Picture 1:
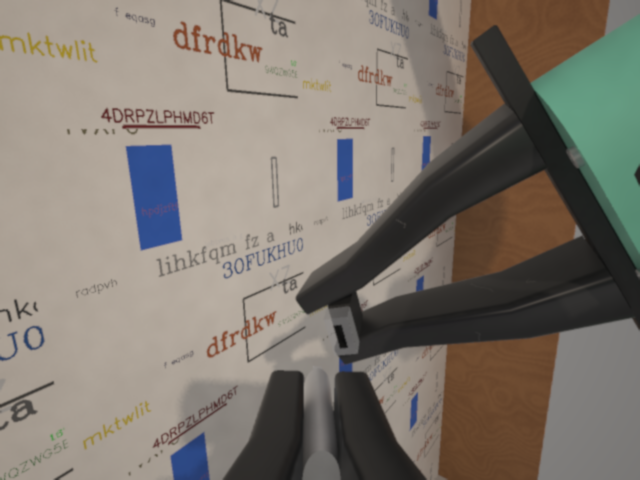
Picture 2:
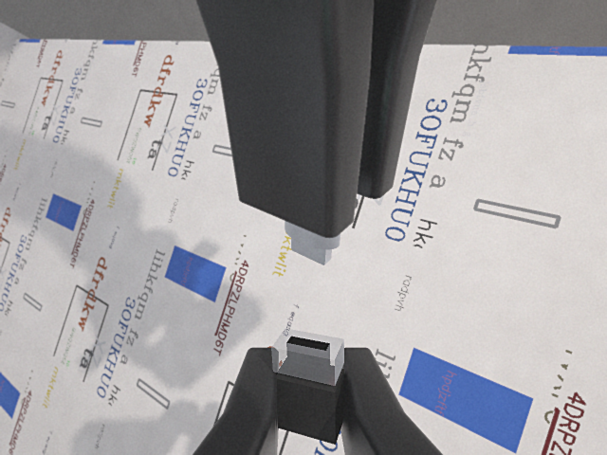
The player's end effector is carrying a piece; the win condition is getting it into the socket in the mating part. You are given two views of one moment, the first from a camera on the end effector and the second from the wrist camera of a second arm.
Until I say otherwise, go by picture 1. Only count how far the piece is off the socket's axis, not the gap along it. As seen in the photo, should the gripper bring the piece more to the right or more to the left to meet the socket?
It should bring it more to the right.
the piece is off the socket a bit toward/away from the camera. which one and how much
away, 2.3 mm
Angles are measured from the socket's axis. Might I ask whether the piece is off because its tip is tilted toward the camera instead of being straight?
No
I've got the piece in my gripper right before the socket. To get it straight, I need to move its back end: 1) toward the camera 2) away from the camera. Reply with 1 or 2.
2
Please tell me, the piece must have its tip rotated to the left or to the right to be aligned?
To the right.
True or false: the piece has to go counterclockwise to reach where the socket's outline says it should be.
True.
